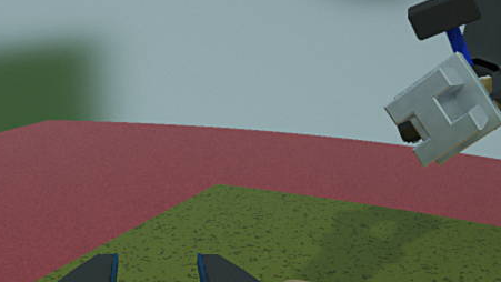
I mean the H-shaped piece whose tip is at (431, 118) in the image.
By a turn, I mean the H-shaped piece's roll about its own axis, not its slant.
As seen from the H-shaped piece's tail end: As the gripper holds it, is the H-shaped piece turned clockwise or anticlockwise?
Clockwise
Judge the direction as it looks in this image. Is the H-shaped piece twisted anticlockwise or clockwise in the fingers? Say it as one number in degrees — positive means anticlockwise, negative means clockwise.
15
